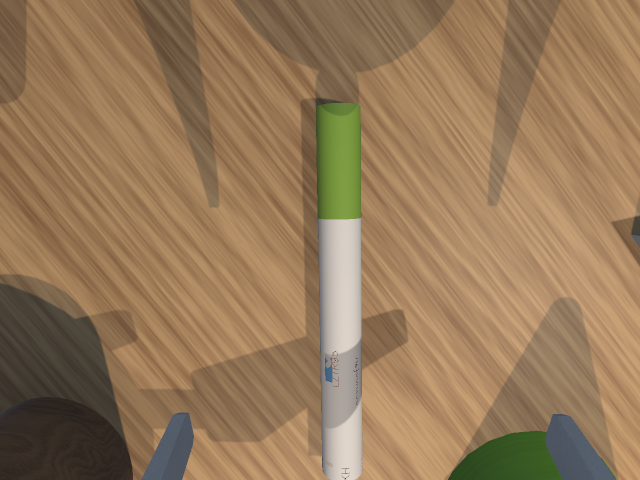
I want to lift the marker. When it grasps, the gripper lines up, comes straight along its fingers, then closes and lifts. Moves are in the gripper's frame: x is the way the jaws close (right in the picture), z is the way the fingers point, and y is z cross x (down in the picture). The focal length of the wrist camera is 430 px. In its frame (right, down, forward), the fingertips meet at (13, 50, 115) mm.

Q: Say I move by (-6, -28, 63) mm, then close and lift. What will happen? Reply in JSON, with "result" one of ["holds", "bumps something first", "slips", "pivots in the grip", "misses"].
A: {"result": "holds"}

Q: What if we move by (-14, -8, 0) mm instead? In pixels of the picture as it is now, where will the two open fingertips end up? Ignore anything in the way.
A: (134, 403) and (501, 404)

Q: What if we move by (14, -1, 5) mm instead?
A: (244, 405) and (591, 407)

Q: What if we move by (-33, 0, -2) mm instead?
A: (66, 429) and (423, 431)
